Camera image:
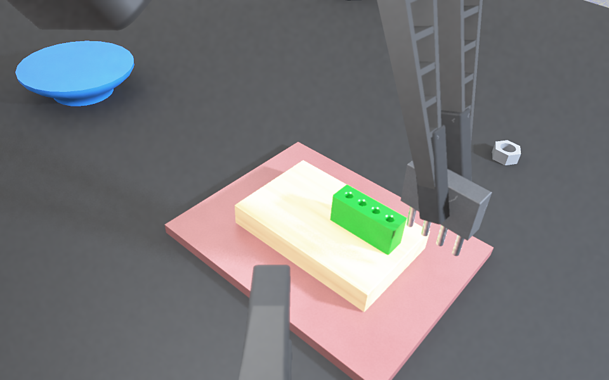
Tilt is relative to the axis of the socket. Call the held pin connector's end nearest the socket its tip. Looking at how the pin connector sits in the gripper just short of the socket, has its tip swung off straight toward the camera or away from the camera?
Its tip has swung 4° away from the camera.

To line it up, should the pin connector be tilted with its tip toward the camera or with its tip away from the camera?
Tilt it 4° with its tip toward the camera.

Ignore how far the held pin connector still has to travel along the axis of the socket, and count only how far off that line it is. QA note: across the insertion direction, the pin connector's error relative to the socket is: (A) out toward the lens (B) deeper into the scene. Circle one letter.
A

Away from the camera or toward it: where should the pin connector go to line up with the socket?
Away from it

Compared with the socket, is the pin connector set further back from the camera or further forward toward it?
Further forward

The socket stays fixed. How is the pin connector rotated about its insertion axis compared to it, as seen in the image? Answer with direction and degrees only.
clockwise 3 degrees

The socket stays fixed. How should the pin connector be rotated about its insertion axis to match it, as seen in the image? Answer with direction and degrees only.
counterclockwise 3 degrees

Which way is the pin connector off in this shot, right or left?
It's off to the right.

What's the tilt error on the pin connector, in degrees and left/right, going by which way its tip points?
2° right

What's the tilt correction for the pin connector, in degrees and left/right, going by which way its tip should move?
2° left

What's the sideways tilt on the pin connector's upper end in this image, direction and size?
Left, 2°
